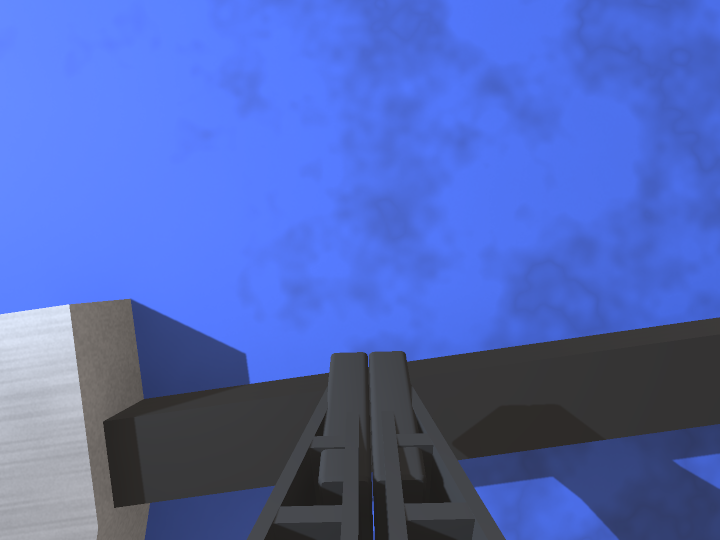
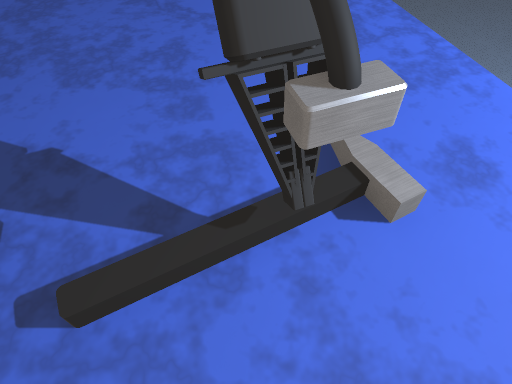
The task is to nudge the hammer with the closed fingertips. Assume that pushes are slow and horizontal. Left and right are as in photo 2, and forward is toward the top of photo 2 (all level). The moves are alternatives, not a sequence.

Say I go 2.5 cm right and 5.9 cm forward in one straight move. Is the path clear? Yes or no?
Yes

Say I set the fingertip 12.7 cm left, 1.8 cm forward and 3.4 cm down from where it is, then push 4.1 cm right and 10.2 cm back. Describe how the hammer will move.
It slides, and turns counterclockwise by about 20° (seen from above).

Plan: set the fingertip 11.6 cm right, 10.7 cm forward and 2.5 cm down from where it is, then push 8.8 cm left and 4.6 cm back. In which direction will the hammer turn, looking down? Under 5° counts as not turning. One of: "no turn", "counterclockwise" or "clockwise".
counterclockwise

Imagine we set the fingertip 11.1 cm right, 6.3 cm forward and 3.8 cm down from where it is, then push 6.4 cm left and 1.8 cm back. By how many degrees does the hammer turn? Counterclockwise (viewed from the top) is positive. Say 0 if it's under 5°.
0

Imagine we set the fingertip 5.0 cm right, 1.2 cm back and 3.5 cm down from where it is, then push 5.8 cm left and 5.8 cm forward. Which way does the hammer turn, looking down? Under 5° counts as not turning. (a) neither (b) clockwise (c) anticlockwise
b

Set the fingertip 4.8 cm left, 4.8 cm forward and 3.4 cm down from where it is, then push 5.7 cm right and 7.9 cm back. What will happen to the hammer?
It slides, and turns counterclockwise by about 40° (seen from above).
